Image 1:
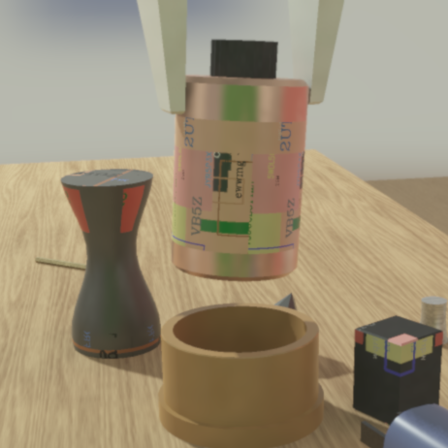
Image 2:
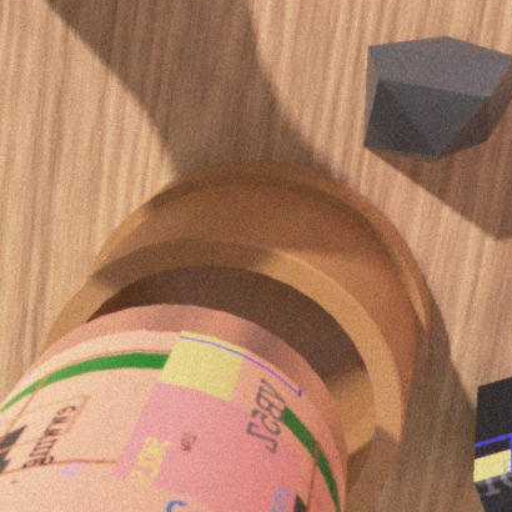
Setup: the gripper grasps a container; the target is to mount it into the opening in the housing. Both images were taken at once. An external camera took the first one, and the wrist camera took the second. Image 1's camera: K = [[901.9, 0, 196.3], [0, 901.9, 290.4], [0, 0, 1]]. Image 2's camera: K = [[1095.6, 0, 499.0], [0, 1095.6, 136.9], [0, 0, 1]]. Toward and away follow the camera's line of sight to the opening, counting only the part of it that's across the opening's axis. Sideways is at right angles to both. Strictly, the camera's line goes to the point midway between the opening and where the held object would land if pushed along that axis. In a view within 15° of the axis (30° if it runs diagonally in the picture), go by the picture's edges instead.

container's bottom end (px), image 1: (233, 267)
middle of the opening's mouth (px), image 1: (239, 327)
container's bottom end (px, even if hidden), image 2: (178, 456)
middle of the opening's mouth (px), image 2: (218, 411)
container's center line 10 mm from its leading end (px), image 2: (162, 497)
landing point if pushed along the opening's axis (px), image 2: (217, 380)
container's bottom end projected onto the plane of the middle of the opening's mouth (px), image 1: (234, 323)
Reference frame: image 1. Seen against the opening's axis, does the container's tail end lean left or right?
right
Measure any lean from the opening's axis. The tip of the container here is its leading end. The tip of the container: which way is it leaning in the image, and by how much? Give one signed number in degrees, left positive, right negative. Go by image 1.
4°
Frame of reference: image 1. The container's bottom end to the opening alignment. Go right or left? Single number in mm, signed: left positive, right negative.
-2
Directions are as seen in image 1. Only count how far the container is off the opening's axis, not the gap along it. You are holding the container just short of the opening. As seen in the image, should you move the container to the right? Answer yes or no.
Yes
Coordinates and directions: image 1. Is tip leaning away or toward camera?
toward
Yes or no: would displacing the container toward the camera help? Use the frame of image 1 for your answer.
Yes
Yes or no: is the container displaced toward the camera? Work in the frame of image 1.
No
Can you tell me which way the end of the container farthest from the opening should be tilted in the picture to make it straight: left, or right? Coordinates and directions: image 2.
Left
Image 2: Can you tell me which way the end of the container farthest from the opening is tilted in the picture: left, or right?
Right
